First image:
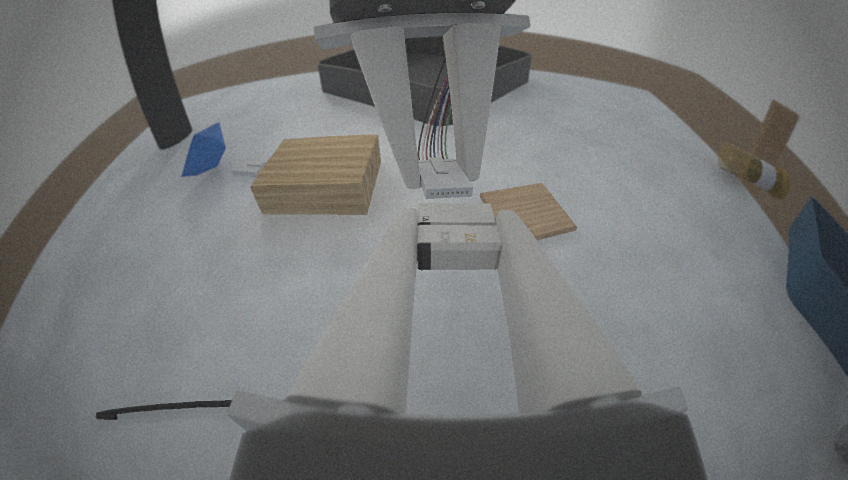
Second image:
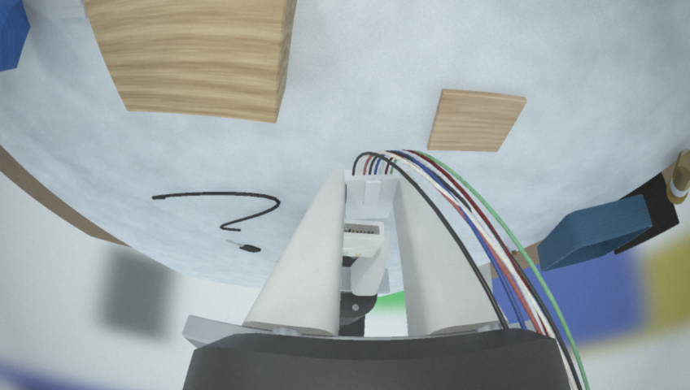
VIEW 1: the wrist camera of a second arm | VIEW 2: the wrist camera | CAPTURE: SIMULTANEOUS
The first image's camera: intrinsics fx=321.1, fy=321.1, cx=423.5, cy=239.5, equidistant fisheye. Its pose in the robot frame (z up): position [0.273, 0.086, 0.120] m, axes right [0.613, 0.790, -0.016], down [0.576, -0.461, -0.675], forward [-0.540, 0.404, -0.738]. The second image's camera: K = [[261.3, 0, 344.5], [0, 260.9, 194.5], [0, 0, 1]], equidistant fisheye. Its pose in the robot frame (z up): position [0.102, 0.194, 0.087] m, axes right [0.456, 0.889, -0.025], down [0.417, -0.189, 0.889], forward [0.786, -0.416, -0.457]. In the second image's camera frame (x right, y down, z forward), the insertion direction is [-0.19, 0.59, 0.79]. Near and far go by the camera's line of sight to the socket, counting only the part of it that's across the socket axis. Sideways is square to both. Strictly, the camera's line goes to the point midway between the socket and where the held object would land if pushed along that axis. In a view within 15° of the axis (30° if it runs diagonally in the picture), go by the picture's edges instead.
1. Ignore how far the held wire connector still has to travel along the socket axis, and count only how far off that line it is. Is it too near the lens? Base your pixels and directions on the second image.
Yes
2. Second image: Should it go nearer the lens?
No
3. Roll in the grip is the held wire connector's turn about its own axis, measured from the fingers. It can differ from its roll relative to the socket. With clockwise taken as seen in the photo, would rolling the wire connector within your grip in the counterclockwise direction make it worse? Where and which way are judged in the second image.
Yes
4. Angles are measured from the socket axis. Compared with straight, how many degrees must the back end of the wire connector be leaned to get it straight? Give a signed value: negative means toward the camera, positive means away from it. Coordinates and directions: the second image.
+5°
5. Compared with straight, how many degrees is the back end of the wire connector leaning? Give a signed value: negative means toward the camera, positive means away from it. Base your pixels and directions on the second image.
-5°
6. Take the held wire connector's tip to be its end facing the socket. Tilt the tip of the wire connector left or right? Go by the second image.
Left
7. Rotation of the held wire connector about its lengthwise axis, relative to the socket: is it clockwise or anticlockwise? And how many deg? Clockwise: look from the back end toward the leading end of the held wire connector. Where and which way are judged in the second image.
2° anticlockwise
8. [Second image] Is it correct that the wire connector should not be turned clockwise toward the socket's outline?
No
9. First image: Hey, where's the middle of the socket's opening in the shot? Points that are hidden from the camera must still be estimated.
(454, 215)
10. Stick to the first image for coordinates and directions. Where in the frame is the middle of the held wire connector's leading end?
(450, 193)
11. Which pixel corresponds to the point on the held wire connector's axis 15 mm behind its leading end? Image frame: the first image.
(441, 176)
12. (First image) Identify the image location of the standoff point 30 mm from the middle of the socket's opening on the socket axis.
(449, 177)
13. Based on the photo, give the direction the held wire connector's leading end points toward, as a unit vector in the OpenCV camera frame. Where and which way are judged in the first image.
[0.18, 0.60, -0.78]
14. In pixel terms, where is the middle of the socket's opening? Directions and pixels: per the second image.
(360, 228)
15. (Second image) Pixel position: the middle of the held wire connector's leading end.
(367, 214)
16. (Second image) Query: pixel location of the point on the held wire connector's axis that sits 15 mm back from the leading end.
(369, 194)
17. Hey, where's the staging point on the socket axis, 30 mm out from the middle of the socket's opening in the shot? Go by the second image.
(378, 192)
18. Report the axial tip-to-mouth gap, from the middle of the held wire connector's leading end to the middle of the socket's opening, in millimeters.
14.5
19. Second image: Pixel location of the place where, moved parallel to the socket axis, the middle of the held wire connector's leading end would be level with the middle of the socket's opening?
(359, 230)
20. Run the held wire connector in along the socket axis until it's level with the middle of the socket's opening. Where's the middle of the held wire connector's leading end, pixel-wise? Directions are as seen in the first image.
(452, 213)
